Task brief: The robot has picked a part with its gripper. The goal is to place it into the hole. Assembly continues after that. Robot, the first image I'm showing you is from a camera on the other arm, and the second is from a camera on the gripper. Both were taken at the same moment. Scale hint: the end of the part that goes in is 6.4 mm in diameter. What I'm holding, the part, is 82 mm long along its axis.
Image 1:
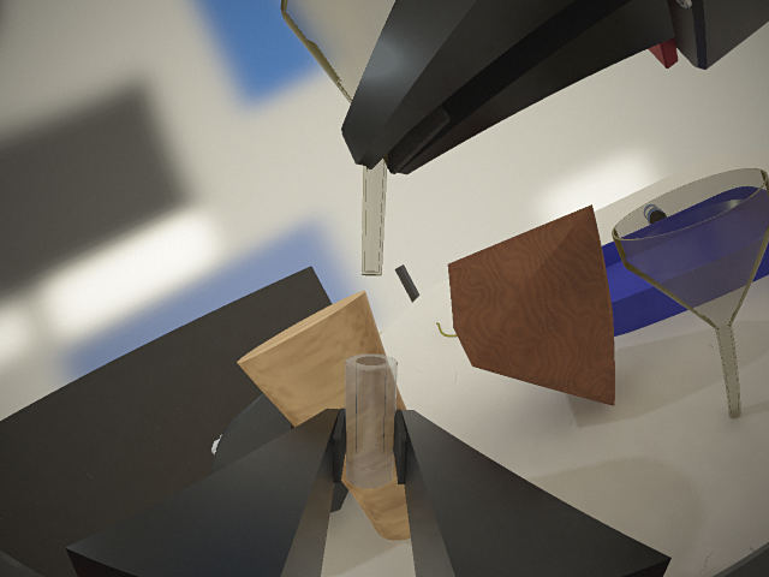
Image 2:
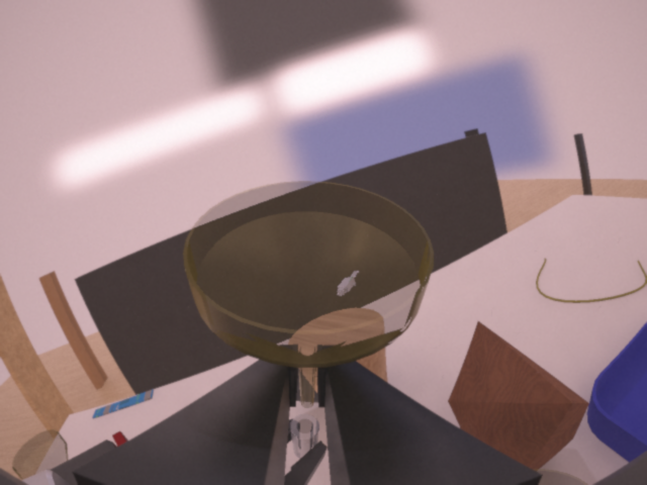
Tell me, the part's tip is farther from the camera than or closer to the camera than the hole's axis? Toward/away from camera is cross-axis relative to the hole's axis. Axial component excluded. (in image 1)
Farther
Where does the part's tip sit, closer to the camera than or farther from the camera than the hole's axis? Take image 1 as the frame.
Farther
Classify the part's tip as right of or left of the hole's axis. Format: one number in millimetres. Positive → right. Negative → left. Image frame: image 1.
-0.4
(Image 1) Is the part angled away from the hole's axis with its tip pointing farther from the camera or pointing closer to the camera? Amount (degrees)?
0°
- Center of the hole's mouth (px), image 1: [371, 360]
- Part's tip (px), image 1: [371, 275]
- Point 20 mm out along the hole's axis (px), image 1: [373, 282]
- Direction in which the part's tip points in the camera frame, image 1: [-0.03, 0.99, 0.13]
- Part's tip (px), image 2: [307, 402]
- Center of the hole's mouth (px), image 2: [305, 426]
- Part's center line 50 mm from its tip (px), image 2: [307, 327]
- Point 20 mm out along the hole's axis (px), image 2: [304, 408]
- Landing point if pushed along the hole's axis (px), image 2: [307, 422]
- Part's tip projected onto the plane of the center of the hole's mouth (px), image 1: [369, 358]
